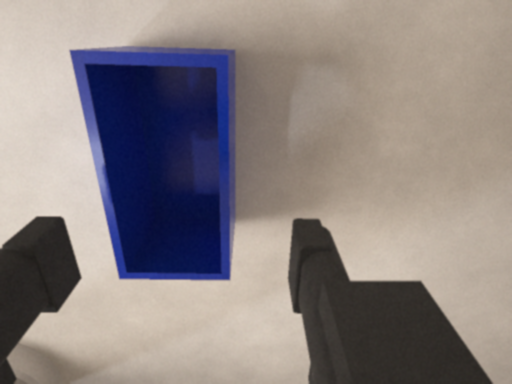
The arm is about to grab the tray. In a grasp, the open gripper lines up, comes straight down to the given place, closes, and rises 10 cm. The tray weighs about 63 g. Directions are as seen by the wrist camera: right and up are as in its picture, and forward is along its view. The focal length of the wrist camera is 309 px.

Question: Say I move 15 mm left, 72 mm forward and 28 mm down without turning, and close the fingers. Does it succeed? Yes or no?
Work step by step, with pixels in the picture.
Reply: Open fingertips: [122, 275] and [250, 275]
Their height above the table: 26 mm
Way in: clear.
Between the pads: nothing. They close 8 mm to the side of it.
Answer: No
